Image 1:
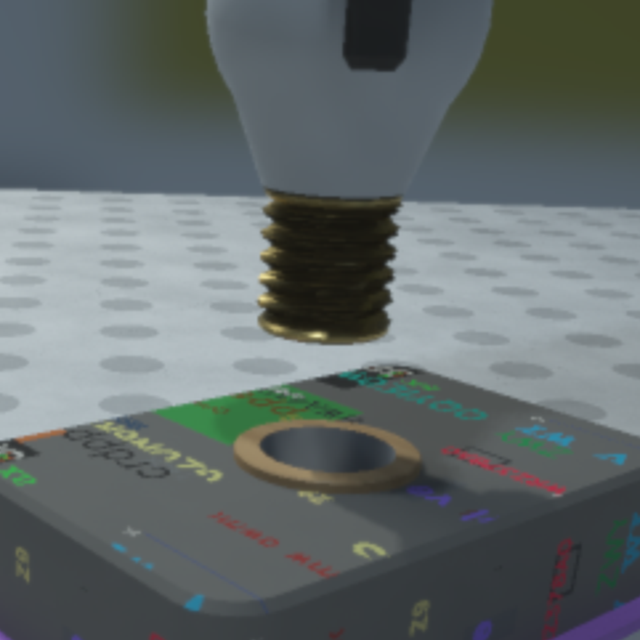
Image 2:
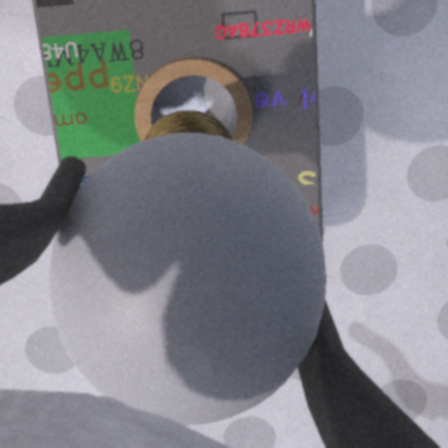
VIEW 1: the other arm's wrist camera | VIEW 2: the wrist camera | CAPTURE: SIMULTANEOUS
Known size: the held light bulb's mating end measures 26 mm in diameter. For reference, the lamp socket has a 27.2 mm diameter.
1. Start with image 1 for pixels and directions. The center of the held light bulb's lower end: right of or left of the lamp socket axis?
Left
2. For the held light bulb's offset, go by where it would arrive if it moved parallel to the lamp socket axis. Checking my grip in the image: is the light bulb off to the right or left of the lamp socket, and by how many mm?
Left, 3 mm
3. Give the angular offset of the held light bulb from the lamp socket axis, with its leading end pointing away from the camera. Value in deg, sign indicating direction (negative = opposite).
1
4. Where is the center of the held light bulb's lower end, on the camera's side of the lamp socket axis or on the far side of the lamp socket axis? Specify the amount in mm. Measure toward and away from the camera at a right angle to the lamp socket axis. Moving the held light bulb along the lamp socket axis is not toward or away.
0 mm
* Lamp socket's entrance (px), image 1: (327, 448)
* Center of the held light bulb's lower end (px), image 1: (322, 328)
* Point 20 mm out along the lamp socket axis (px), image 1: (335, 349)
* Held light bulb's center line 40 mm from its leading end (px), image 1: (339, 104)
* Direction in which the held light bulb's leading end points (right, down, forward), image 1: [-0.04, 0.91, 0.41]
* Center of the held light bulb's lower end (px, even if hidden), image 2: (188, 152)
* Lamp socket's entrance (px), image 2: (193, 117)
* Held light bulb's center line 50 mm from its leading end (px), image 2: (188, 251)
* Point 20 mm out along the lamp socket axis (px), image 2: (193, 138)
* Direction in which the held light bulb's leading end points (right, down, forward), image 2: [-0.02, -0.27, 0.96]
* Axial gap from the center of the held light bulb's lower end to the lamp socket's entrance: 24 mm
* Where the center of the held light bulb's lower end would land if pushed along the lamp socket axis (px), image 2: (188, 124)
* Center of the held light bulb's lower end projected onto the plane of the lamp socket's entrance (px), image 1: (312, 448)
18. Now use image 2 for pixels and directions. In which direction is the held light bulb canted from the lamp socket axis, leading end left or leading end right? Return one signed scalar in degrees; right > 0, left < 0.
-1
